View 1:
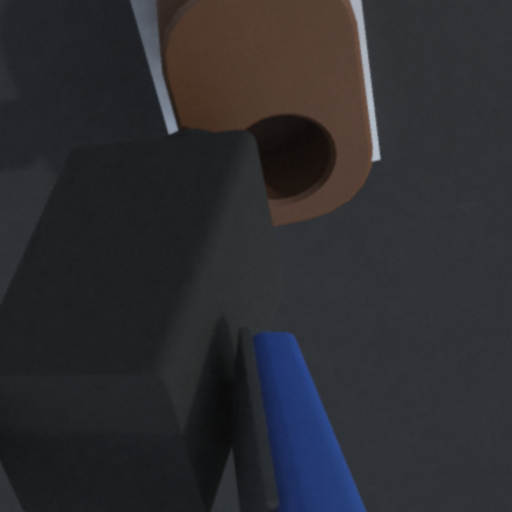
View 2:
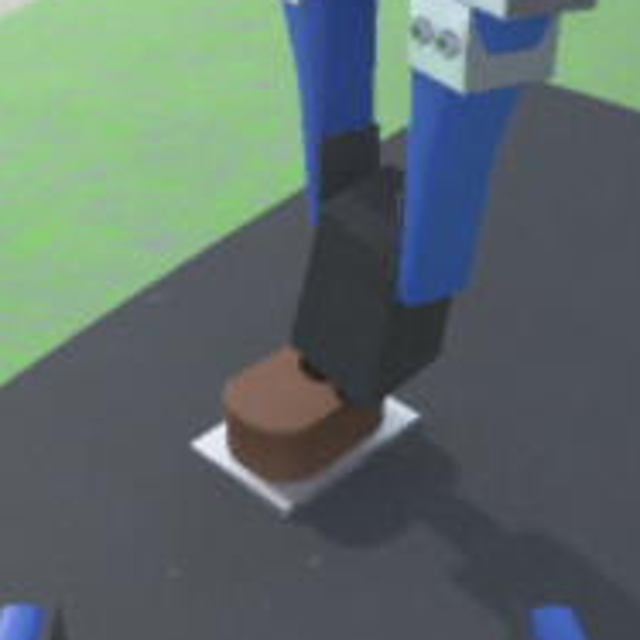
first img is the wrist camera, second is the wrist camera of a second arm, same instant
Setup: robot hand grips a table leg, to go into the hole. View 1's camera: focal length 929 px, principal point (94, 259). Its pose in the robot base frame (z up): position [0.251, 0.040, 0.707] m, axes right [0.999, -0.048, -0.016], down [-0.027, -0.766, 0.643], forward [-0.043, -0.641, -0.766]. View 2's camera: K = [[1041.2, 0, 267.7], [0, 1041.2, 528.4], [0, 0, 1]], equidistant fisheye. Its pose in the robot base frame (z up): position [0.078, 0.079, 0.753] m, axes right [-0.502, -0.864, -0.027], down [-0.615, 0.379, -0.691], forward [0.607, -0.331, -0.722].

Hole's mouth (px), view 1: (280, 161)
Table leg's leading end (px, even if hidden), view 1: (197, 166)
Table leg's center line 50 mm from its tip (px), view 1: (122, 362)
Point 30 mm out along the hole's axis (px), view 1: (307, 275)
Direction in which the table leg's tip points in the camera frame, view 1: [0.28, -0.59, 0.76]
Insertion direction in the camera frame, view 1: [0.02, -0.64, 0.77]
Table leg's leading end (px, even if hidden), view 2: (356, 385)
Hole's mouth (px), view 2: (331, 363)
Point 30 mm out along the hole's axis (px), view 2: (332, 274)
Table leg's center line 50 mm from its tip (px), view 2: (384, 259)
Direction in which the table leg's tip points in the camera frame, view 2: [-0.06, 0.48, 0.87]
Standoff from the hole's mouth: 2.1 mm
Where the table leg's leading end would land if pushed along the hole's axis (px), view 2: (356, 391)
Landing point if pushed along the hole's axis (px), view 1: (197, 160)

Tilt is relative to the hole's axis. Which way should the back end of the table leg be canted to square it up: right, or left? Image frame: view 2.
It should be canted left.

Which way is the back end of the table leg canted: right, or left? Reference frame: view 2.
It's canted right.

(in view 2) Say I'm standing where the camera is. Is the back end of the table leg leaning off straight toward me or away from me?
Toward

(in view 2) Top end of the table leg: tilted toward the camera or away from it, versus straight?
Toward

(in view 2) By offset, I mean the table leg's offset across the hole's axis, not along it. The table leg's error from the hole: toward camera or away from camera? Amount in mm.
Toward camera, 12.3 mm.

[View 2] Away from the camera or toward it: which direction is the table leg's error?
Toward the camera.

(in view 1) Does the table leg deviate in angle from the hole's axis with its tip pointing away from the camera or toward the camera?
Away

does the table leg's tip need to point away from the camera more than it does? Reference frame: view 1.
no
